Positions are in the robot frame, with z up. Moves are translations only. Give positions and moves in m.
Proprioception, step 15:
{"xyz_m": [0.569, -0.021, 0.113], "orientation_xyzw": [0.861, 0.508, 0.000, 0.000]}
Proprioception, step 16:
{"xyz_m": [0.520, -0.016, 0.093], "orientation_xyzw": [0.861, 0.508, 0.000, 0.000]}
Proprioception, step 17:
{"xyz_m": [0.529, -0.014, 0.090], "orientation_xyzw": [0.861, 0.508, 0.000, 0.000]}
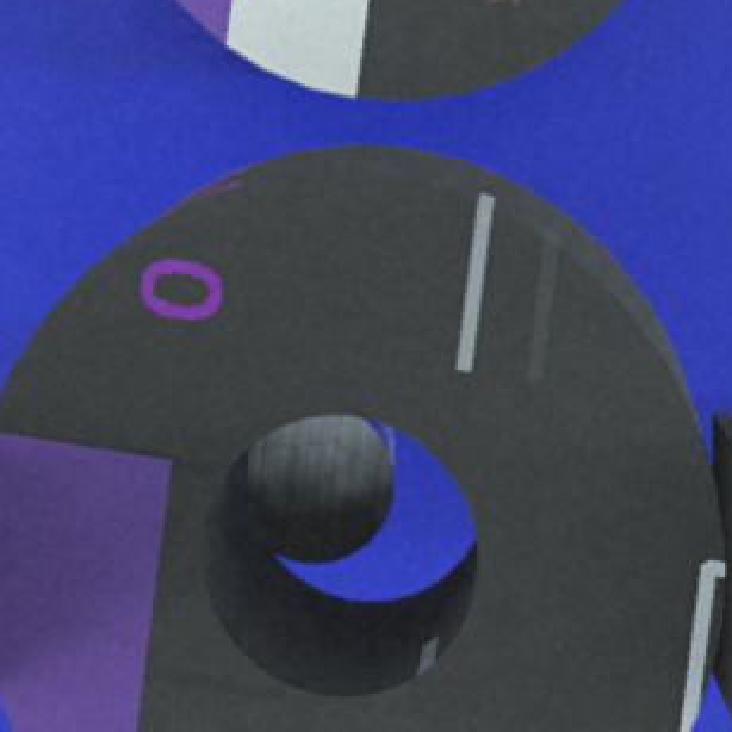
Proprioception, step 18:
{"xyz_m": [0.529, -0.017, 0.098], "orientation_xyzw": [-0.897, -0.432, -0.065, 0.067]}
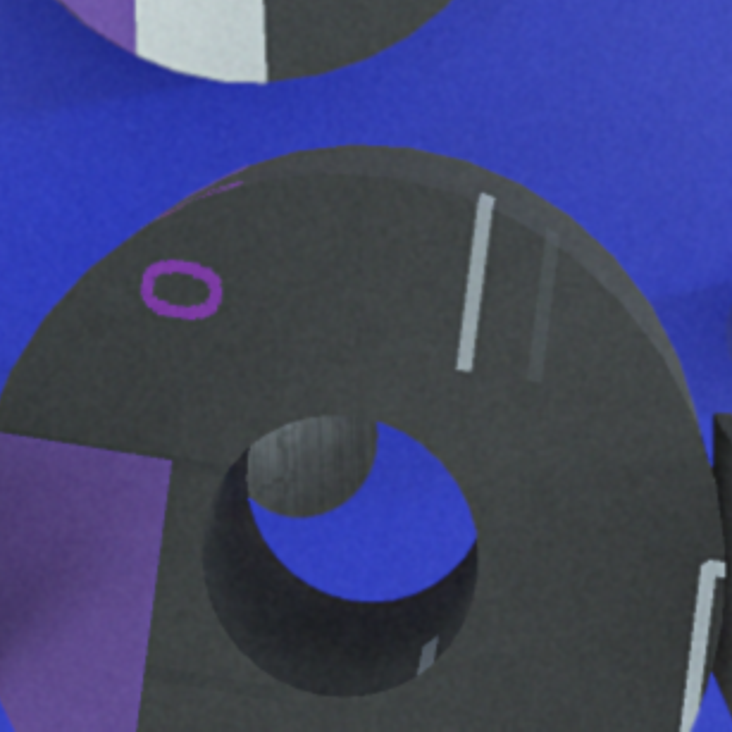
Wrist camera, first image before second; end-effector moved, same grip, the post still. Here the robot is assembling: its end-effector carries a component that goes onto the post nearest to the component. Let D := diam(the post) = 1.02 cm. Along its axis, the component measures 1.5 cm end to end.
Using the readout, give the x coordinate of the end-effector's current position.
0.529
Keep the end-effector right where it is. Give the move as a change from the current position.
[0.000, 0.000, 0.000]
